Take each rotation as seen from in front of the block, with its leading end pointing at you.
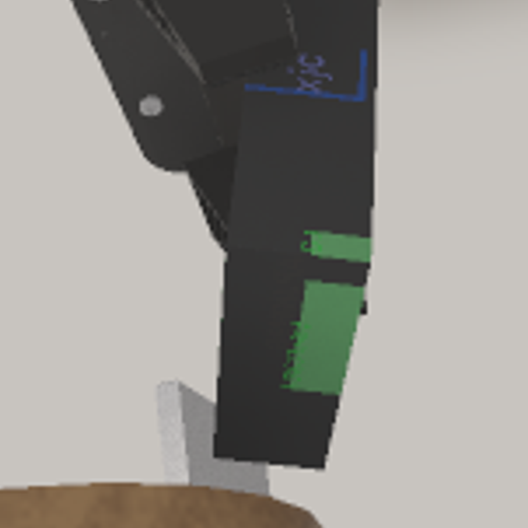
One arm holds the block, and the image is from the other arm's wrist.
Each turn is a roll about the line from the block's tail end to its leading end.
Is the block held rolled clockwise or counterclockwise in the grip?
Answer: Clockwise

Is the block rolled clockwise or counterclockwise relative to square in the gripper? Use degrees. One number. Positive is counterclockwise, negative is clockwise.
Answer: -17
